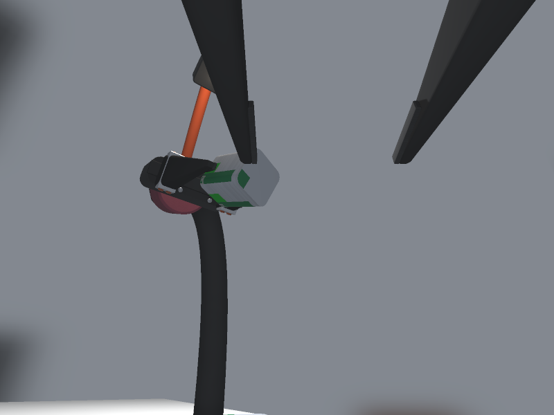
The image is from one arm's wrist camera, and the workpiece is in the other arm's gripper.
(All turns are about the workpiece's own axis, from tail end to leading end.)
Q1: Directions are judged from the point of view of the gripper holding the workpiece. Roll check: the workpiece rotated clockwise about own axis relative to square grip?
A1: no

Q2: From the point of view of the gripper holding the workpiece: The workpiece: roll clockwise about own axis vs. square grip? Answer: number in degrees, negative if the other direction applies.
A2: -18

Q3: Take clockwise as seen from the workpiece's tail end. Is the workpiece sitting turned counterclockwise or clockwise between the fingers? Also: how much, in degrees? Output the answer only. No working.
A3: counterclockwise, 18 degrees

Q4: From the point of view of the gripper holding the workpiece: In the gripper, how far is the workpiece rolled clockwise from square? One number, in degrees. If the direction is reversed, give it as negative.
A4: -18
